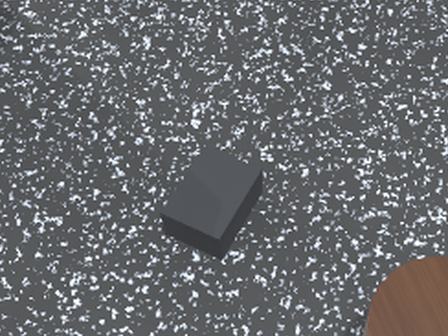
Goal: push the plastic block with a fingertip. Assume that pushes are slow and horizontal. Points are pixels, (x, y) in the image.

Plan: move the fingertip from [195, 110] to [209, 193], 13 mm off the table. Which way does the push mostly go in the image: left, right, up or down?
down

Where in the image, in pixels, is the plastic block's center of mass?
[213, 201]

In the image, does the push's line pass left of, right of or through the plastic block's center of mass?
Through it

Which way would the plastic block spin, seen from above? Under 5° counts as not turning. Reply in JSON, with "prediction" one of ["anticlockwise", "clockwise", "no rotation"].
{"prediction": "no rotation"}
